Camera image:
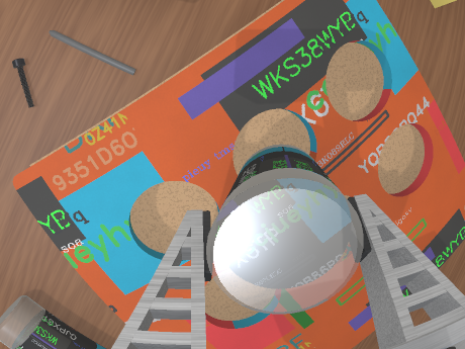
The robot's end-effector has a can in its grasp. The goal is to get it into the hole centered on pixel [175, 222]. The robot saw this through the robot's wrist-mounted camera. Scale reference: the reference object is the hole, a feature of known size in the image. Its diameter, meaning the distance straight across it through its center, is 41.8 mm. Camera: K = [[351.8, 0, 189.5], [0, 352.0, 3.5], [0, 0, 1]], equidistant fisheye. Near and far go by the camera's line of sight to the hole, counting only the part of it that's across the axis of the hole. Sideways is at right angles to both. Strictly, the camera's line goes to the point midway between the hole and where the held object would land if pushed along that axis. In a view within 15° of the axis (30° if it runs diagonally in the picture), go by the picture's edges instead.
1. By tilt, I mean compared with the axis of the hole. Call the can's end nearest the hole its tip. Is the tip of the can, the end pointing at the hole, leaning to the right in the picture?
Yes

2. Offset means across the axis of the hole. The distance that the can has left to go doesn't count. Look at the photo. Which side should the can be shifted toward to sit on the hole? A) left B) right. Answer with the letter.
A

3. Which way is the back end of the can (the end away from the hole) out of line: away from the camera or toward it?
Toward it

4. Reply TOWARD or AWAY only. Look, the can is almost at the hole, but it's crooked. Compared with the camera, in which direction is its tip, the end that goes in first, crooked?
AWAY

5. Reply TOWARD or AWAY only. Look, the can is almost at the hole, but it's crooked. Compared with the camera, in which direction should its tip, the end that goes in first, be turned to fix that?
TOWARD
